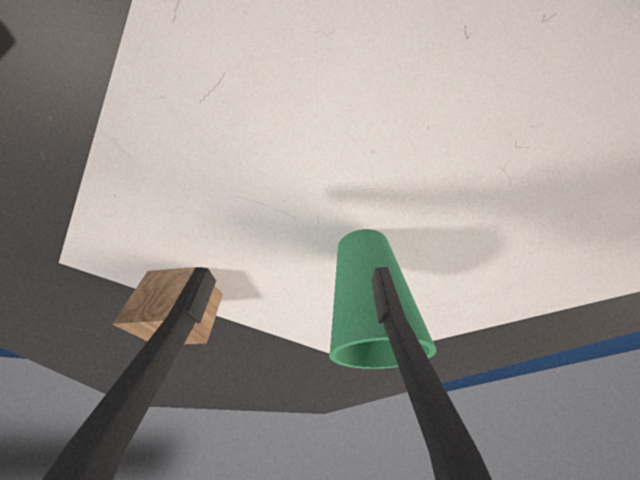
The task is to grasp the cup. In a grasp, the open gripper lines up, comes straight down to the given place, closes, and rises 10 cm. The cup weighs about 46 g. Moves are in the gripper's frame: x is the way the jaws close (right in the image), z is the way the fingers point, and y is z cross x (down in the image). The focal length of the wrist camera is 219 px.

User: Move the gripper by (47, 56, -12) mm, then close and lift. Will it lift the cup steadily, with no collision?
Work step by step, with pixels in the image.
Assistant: Open fingertips: (316, 341) and (438, 342)
Their height above the table: 79 mm
Way in: clear.
The fingers overlap it by 7 mm from their tips.
Width at the pads: 59 mm
Once gripped, the pads press on it head-on.
Weight: about 46 g
Center of mass: (369, 289), 5 mm horizontally from the middle of where it's gripped
The pads can hold that.
Answer: Yes.
